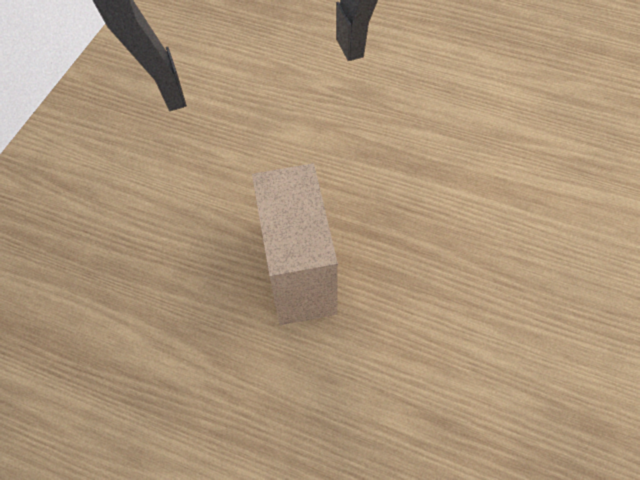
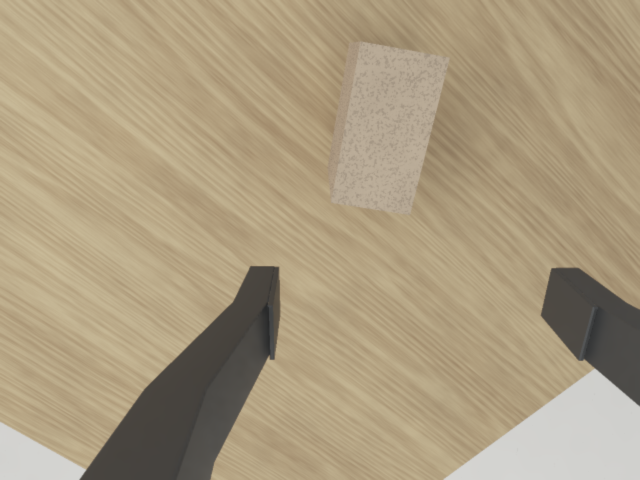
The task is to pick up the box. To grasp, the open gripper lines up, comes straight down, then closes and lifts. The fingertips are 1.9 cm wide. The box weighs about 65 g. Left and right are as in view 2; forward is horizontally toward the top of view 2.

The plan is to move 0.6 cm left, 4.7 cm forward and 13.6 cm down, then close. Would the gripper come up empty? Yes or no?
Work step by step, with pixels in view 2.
Open fingertips: (283, 103) and (442, 105)
Their height above the table: 3.4 cm
Way in: clear.
The fingers overlap it by 4.3 cm from their tips.
Width at the pads: 4.2 cm
Once gripped, the pads press on it head-on.
Weight: about 65 g
Center of mass: (377, 122), 0.9 cm horizontally from the middle of where it's gripped
The pads can hold that.
Answer: No
